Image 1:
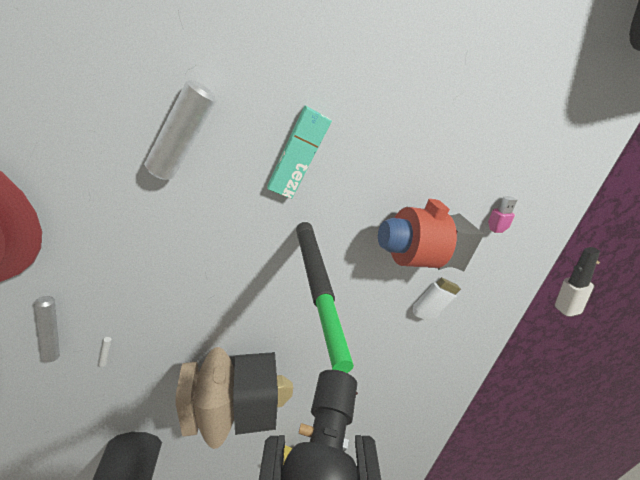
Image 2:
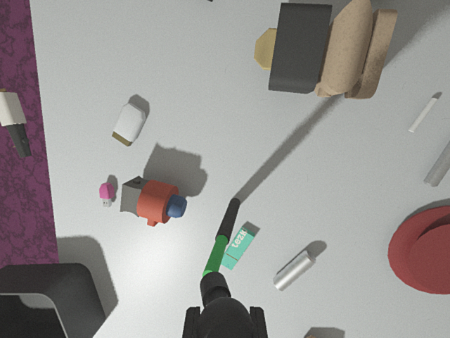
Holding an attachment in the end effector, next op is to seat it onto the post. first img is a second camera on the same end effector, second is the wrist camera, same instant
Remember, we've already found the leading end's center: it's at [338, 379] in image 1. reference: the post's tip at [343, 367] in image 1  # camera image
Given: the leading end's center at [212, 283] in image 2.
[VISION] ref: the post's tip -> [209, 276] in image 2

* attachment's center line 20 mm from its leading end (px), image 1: [328, 432]
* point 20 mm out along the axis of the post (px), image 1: [356, 414]
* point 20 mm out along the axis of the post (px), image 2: [200, 302]
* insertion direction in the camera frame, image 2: [0.18, -0.25, 0.95]
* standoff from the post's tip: 5 mm
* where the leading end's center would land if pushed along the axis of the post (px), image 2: [214, 277]
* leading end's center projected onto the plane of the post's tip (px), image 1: [335, 368]
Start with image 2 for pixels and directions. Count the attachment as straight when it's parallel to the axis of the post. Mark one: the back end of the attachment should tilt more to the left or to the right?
left
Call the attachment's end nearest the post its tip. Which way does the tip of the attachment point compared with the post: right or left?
Left
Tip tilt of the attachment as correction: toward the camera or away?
As correction, the tip should be tilted 15° toward the camera.
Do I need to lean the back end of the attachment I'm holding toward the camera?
No.
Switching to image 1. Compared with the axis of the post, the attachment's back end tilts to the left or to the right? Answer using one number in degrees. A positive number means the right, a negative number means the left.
-24
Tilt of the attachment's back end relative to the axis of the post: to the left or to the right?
left
